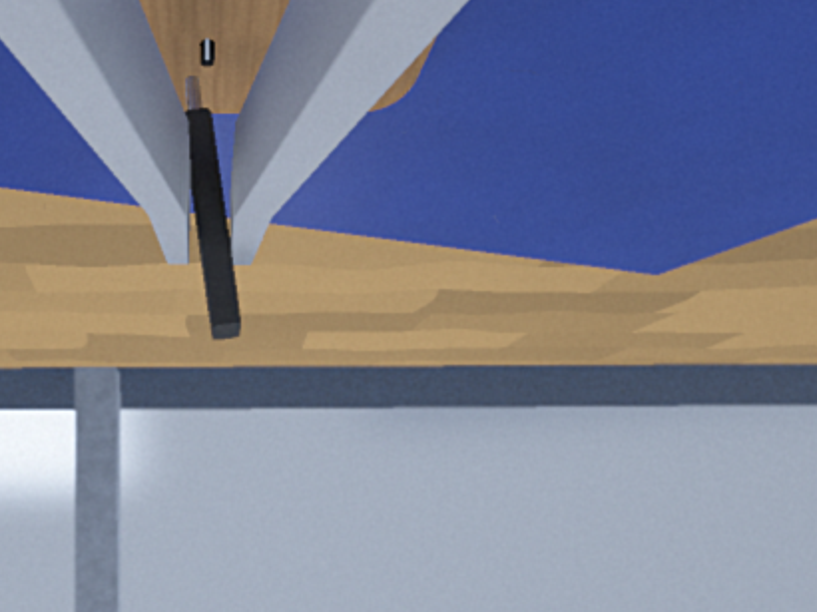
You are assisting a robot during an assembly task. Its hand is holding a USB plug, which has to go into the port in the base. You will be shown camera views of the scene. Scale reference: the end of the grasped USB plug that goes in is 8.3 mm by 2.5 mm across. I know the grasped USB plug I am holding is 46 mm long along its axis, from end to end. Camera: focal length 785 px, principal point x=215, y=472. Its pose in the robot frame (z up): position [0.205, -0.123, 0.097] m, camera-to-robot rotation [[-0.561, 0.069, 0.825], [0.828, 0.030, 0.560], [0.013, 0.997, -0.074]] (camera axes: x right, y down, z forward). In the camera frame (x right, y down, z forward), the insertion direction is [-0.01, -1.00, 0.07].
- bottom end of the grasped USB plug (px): x=192, y=87
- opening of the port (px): x=207, y=53
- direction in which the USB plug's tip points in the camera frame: [-0.14, -0.99, 0.07]
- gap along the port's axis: 6 mm
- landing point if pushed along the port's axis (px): x=191, y=54
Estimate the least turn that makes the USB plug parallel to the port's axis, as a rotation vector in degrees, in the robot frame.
[6, 4, 0]
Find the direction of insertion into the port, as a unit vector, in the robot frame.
[0.00, 0.00, -1.00]
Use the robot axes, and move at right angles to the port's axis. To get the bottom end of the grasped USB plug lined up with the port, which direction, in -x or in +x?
-x
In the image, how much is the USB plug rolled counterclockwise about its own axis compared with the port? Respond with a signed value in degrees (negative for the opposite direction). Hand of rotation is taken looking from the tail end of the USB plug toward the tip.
0
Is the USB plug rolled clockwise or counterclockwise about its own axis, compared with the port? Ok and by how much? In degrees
0°
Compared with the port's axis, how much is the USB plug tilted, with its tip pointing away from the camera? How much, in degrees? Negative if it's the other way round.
0
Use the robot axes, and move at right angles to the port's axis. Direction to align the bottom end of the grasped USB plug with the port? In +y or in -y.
+y
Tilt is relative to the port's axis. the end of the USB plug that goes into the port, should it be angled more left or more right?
right
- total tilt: 7°
